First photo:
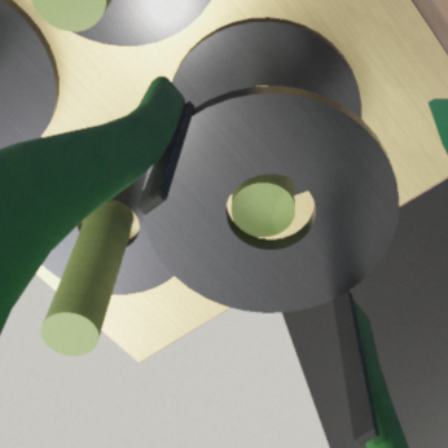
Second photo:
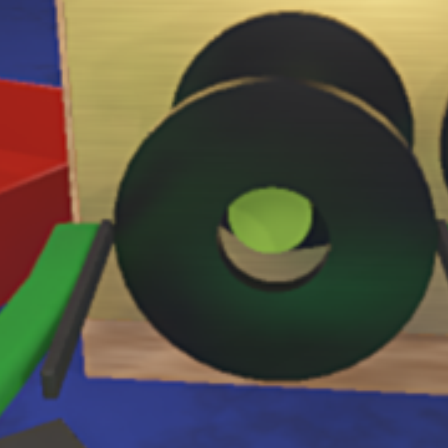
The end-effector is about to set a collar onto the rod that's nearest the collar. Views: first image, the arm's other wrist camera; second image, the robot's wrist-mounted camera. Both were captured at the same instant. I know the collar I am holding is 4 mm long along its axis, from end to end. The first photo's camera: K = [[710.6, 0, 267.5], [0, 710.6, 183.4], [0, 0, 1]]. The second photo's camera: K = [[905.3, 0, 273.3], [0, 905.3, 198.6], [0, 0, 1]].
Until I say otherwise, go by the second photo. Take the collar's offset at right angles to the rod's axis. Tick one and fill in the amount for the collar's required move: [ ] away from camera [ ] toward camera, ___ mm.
Toward camera, 2.4 mm
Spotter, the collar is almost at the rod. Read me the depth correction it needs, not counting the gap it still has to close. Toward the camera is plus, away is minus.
+2.4 mm
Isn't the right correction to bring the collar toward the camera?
Yes
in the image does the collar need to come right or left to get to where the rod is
left
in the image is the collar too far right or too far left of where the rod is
too far right
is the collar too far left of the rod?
no
